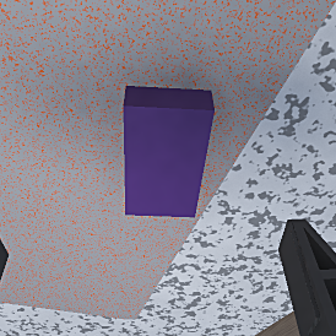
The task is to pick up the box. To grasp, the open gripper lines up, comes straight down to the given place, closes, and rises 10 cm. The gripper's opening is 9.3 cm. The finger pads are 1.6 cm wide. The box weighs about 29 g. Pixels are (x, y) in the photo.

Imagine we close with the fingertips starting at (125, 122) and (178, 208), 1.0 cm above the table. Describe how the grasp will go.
A finger hits the box on the way in.
